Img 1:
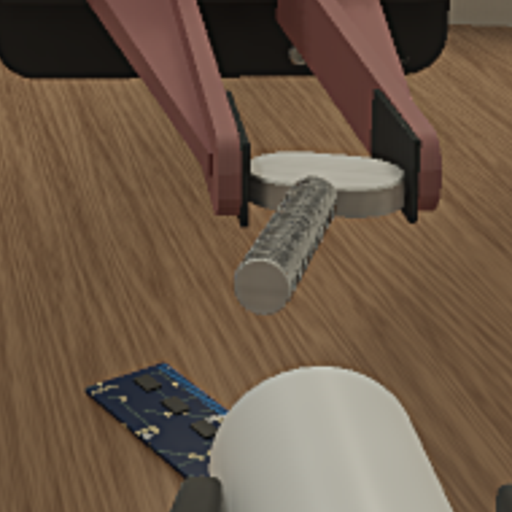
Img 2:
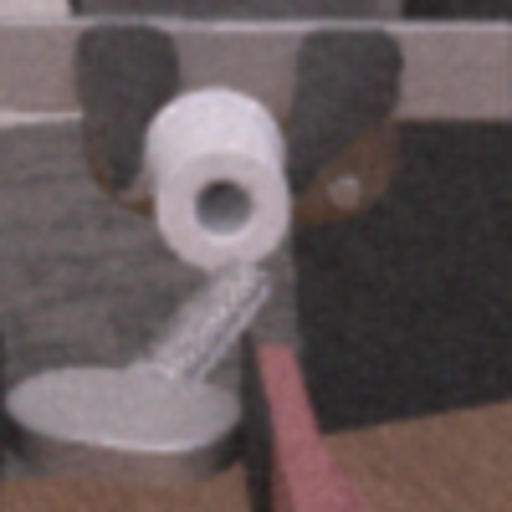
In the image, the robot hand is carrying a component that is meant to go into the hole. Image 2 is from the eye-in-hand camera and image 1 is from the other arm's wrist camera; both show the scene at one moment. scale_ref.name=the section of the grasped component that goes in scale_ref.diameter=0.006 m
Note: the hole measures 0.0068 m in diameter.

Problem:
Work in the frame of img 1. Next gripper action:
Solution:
Tilt the component's rear end 19 deg left and 8 deg to the near side, pivoting on its tip. Move the component 0.9 mm to the far side. Then push it straight in.
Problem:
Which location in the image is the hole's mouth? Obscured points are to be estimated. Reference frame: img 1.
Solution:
[313, 460]
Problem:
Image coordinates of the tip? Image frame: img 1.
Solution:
[261, 287]
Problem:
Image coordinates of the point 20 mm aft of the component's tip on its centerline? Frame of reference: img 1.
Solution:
[301, 221]
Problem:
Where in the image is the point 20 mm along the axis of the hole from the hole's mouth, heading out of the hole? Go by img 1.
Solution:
[275, 337]
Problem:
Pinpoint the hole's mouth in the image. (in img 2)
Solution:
[224, 211]
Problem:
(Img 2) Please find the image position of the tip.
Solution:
[242, 284]
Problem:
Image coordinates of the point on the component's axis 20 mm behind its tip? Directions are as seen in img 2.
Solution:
[179, 358]
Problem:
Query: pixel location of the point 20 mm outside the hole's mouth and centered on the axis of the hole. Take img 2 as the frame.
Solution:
[234, 265]
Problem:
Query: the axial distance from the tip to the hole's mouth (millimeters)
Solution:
28.7
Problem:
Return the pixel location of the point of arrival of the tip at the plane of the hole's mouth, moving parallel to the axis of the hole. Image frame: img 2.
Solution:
[225, 203]
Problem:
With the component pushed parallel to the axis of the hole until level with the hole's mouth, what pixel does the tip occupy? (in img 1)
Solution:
[310, 448]
